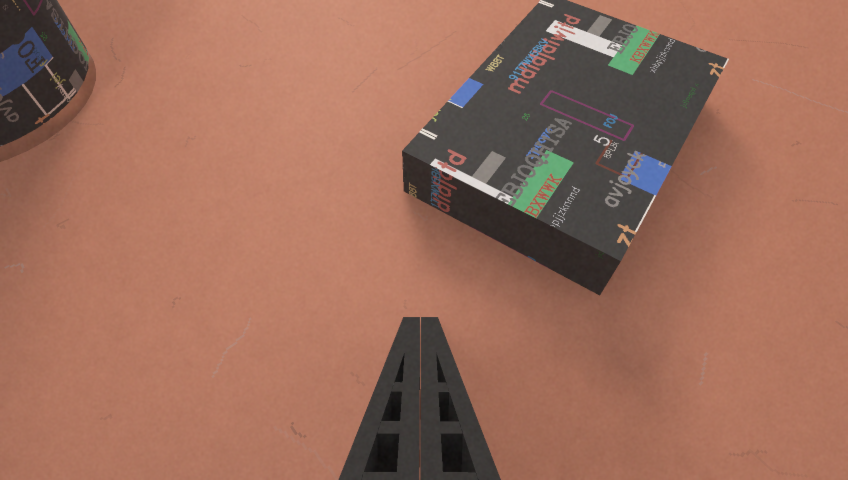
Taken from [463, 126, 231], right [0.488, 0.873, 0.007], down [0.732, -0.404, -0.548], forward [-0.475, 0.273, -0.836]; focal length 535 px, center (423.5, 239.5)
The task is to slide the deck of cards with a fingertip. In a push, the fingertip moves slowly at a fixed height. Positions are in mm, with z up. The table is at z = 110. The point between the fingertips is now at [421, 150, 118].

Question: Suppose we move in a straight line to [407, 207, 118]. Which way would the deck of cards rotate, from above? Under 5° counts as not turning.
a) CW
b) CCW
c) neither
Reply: b

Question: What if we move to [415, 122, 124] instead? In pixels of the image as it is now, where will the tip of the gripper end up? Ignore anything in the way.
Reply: [291, 361]

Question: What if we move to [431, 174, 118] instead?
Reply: [533, 322]

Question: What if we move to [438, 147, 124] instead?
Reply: [451, 400]
